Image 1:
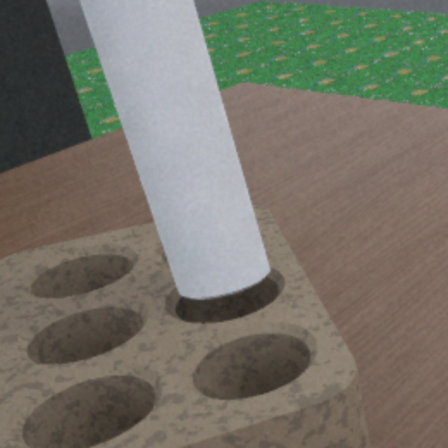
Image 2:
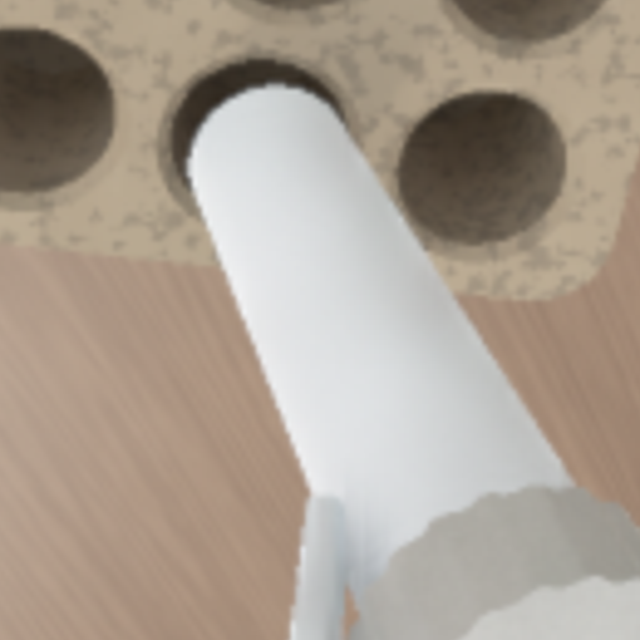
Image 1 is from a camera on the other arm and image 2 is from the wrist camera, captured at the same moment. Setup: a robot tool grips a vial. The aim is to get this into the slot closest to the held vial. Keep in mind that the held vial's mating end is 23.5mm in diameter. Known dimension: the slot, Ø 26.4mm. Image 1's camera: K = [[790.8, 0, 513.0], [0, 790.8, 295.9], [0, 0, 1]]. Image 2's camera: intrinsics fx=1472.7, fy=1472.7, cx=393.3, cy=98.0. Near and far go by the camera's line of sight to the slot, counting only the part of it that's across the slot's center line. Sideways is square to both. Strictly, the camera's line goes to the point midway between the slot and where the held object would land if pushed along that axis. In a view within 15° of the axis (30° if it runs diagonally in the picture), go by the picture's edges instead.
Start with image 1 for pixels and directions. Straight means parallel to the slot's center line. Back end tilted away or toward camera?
away
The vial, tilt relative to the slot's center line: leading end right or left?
right
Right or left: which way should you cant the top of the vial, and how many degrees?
Right, 2 degrees
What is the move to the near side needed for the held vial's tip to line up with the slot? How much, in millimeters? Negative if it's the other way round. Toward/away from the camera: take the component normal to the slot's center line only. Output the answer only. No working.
+1.2
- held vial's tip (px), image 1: (226, 282)
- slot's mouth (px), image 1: (226, 291)
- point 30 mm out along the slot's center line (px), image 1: (197, 186)
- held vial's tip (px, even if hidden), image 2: (268, 158)
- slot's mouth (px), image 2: (260, 147)
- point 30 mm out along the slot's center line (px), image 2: (270, 247)
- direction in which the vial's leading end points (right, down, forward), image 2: [-0.29, -0.39, 0.87]
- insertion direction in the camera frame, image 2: [-0.12, -0.40, 0.91]
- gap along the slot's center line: 2.0 mm
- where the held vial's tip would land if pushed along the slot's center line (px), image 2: (267, 152)
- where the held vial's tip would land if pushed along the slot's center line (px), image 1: (227, 289)
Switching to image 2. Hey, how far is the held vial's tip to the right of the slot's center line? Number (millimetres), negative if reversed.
+1.0
